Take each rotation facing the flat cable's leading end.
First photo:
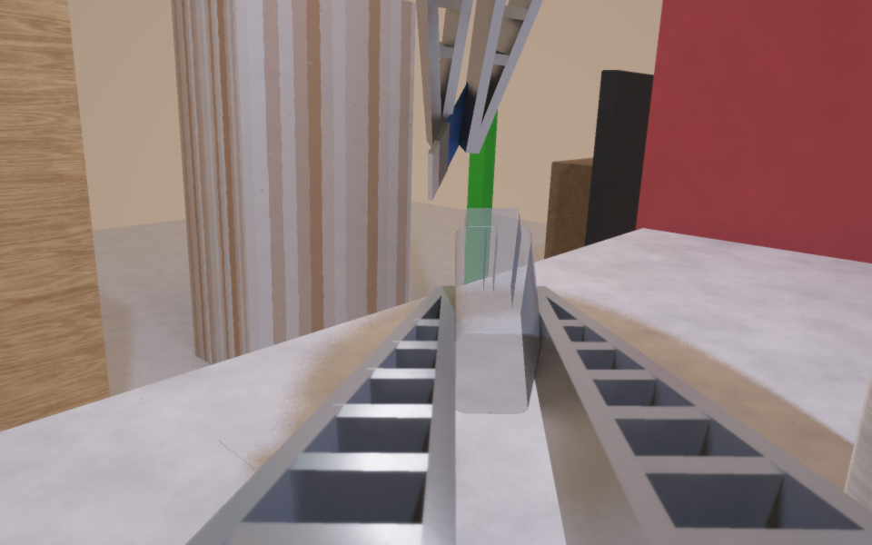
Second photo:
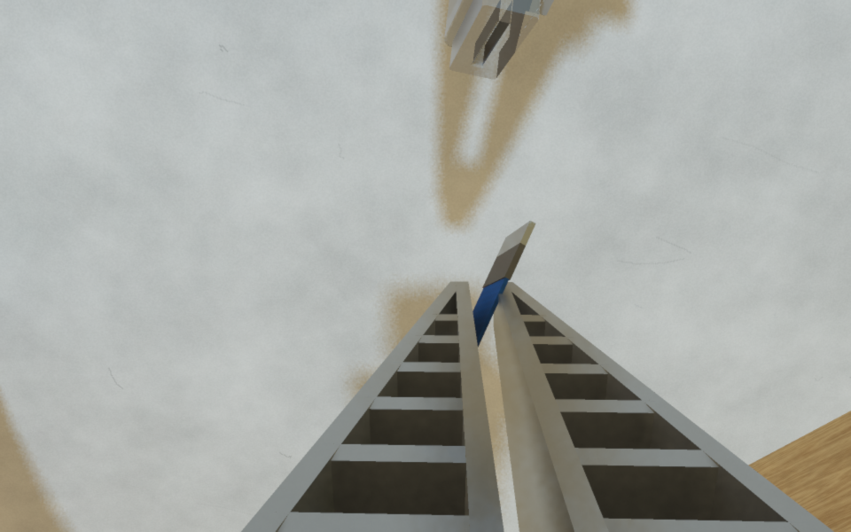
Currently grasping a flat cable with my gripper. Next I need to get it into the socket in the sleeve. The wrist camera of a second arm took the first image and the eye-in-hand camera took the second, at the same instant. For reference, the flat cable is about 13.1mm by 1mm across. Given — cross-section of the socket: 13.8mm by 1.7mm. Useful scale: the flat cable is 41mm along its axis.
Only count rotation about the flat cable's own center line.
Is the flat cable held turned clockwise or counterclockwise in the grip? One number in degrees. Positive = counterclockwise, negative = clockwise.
13
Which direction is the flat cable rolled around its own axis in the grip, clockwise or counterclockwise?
counterclockwise
